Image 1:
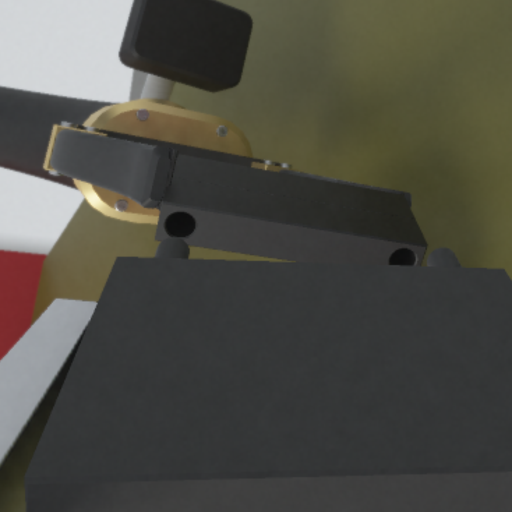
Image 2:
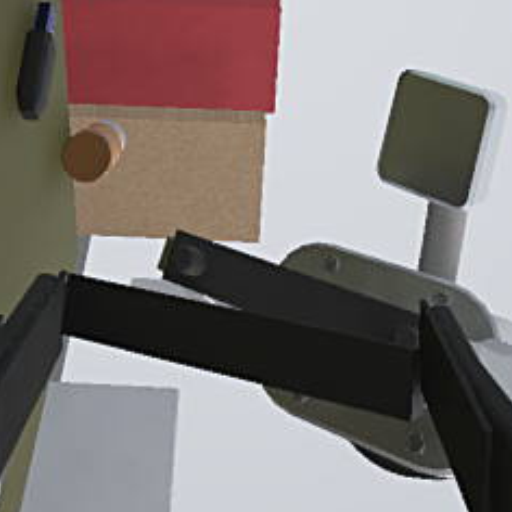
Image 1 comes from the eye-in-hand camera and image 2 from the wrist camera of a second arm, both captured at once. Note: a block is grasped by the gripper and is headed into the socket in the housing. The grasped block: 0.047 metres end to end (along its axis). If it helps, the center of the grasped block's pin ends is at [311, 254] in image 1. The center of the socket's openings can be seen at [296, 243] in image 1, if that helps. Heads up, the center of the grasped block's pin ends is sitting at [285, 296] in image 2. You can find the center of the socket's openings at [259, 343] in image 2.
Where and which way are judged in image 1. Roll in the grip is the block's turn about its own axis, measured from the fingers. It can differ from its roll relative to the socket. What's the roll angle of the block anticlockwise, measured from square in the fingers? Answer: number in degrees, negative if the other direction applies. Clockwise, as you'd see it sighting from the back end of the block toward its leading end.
0

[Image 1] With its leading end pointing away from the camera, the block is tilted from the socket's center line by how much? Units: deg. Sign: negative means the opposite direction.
0

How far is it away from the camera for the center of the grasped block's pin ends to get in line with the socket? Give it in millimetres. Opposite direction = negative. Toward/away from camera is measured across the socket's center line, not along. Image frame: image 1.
8.2

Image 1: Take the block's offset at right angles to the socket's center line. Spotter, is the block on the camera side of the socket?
Yes

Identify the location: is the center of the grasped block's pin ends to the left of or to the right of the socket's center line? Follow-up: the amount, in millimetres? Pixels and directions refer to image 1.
Right, 2.8 mm

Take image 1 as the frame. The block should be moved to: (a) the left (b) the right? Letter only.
a

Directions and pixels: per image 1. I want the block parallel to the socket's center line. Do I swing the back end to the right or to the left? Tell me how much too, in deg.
0 degrees

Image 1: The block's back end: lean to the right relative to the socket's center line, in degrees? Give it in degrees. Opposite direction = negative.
0

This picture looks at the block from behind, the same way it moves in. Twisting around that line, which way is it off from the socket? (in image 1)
Counterclockwise.

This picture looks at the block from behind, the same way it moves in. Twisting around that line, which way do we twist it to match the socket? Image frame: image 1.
Clockwise.

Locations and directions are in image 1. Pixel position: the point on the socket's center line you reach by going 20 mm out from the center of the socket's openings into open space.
[301, 305]

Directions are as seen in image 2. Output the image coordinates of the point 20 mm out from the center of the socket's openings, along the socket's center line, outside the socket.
[283, 345]

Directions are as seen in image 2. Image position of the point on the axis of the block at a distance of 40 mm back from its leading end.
[319, 309]

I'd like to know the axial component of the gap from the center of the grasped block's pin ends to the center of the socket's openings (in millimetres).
17.1 mm

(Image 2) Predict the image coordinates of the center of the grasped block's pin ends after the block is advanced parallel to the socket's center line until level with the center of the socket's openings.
[266, 289]

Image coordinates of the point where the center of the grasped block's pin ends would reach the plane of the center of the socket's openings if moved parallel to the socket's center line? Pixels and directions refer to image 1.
[305, 207]

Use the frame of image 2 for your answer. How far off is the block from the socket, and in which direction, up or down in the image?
8.5 mm up

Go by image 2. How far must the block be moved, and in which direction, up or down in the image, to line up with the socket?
8.5 mm down
